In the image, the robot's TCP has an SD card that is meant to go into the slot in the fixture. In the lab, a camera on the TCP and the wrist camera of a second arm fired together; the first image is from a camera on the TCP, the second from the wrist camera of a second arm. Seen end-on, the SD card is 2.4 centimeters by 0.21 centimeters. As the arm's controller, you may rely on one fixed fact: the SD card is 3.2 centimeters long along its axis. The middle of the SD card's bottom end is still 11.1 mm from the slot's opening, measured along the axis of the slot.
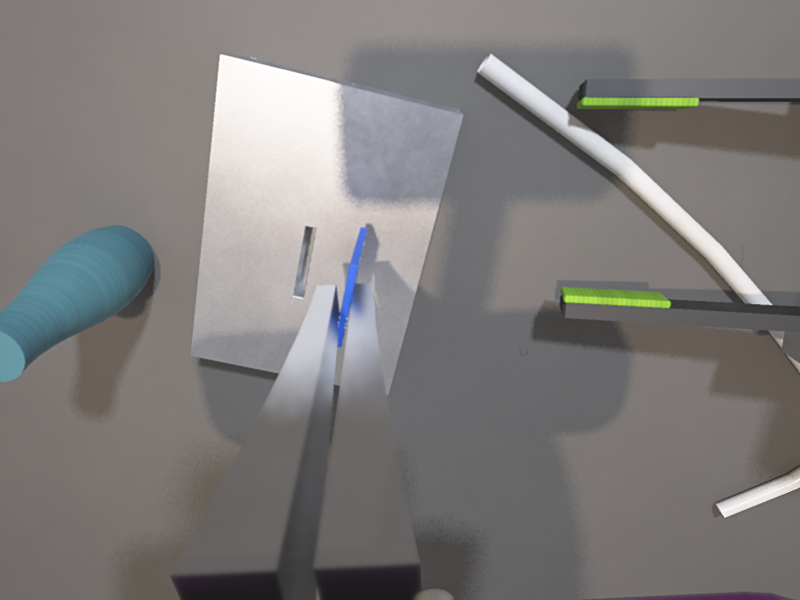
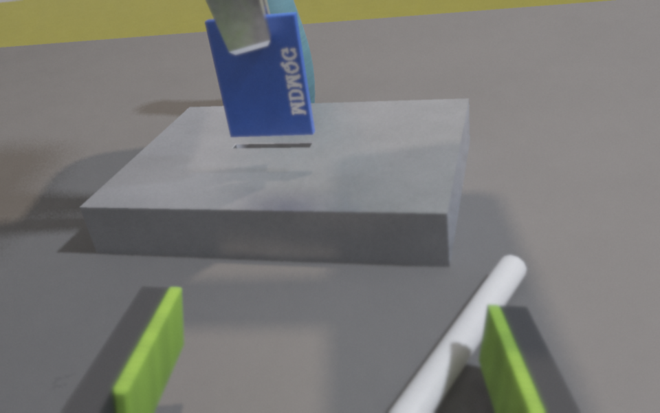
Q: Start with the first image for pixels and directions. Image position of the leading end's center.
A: [356, 263]

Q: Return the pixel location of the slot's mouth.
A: [304, 263]

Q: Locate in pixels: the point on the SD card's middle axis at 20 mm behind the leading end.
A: [350, 289]

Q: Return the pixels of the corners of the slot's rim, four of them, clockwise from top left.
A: [305, 226], [315, 228], [303, 298], [293, 296]

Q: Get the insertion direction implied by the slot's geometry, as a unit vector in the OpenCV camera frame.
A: [0.00, -0.41, 0.91]

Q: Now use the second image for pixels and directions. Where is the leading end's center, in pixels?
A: [272, 134]

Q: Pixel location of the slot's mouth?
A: [271, 145]

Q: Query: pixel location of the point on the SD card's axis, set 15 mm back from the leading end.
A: [262, 82]

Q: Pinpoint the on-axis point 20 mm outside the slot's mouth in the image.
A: [259, 83]

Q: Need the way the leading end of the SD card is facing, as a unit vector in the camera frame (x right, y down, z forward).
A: [0.13, 0.86, 0.49]

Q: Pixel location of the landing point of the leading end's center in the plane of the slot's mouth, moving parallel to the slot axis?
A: [279, 170]

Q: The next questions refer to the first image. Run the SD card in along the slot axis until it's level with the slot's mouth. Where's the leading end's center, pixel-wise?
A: [359, 251]

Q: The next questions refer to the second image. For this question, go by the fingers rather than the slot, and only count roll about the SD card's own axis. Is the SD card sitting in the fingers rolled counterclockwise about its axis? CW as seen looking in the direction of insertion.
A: no

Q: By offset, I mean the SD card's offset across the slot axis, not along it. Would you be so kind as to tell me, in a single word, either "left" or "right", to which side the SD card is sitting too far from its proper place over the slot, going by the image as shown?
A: right

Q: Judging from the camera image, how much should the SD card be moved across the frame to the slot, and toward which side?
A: 1 mm toward the left

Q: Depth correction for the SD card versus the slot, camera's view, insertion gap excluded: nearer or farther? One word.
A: farther

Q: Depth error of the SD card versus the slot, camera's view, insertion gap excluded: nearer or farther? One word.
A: nearer

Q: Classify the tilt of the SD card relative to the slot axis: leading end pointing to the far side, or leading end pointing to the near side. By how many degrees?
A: near side, 1 degree
